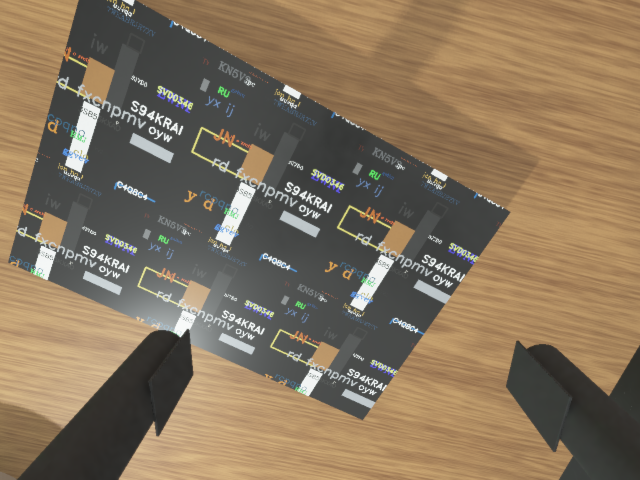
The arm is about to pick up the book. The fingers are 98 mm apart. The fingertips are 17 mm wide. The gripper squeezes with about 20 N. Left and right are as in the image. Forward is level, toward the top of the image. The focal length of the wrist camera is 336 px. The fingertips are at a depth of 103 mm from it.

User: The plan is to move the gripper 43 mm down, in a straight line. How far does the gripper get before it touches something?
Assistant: All the way

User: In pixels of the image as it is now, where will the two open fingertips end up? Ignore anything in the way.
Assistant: (230, 290) and (457, 299)

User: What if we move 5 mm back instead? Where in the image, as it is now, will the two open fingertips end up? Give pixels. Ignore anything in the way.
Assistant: (193, 366) and (507, 378)

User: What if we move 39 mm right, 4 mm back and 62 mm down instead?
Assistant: (320, 282) and (522, 289)
